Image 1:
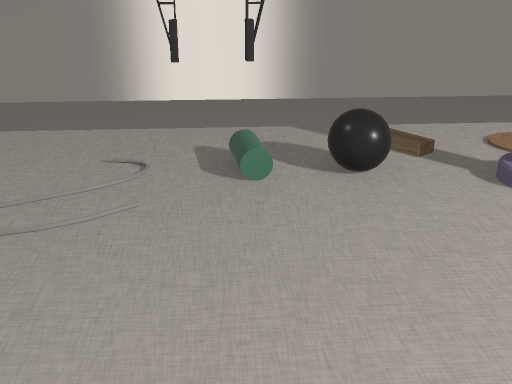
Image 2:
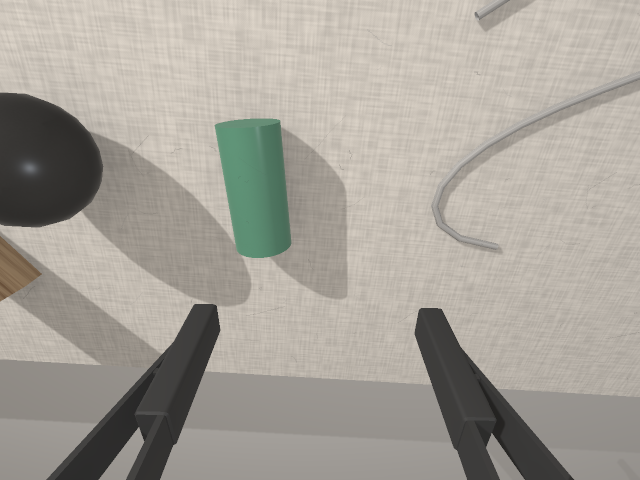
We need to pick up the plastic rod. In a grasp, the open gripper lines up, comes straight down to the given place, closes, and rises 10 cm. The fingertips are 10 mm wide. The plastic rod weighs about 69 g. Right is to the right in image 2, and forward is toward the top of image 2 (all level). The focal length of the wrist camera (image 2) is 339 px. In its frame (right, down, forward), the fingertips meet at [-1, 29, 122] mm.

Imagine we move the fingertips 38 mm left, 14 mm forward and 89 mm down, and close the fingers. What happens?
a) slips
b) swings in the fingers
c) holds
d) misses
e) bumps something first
a

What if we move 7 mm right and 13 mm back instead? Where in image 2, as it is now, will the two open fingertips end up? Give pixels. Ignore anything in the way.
[241, 345] and [429, 348]

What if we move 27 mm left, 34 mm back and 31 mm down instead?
[189, 330] and [335, 333]

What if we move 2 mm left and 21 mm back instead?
[221, 359] and [404, 362]

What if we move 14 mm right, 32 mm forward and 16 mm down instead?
[259, 219] and [456, 223]

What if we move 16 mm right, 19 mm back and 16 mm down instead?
[273, 328] and [438, 331]

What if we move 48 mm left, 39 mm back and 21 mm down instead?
[141, 353] and [292, 355]

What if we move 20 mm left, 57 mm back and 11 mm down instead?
[199, 398] and [351, 401]
